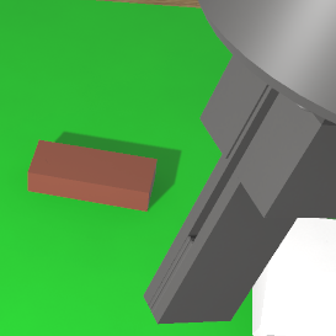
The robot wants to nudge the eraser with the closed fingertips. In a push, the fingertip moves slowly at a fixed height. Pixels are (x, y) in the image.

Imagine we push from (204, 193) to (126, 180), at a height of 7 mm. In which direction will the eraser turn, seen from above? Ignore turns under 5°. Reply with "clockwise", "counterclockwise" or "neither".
neither
